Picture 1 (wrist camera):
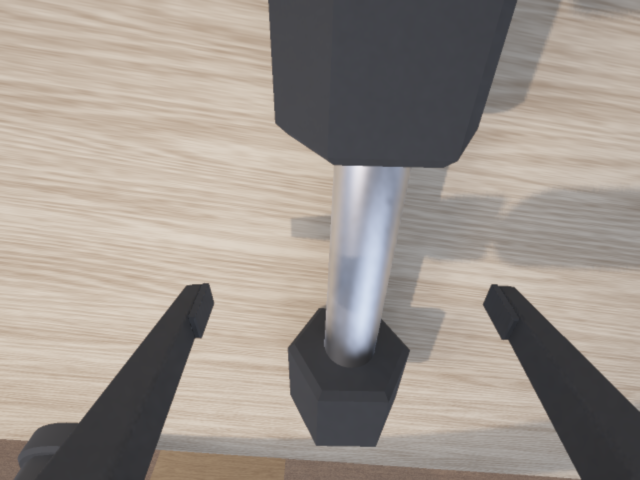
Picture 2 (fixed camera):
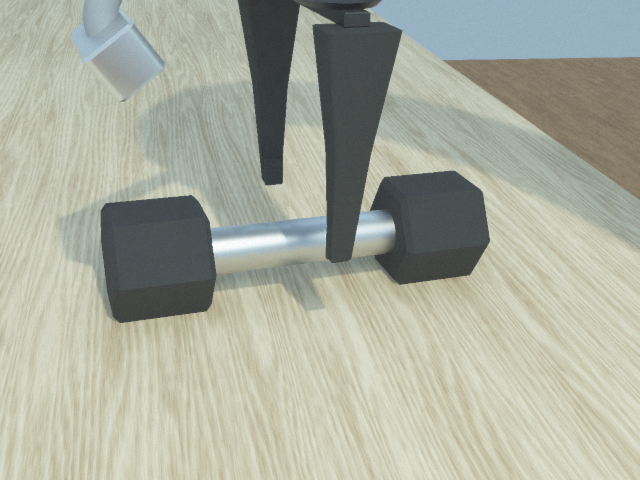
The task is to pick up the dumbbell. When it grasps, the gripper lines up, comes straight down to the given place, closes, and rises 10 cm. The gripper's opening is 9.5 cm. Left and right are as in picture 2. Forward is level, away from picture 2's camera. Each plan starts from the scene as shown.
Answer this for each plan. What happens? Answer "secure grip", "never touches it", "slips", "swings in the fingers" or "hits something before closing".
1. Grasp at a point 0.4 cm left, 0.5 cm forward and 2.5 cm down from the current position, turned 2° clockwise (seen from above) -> secure grip
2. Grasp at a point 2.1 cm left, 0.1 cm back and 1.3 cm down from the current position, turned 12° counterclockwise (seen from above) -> slips
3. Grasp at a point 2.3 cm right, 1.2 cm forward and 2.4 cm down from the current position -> swings in the fingers
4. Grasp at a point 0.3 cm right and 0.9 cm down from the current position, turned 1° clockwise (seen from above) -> slips
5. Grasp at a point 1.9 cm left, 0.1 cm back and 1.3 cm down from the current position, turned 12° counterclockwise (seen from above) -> slips
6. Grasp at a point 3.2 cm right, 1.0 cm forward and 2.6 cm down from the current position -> swings in the fingers
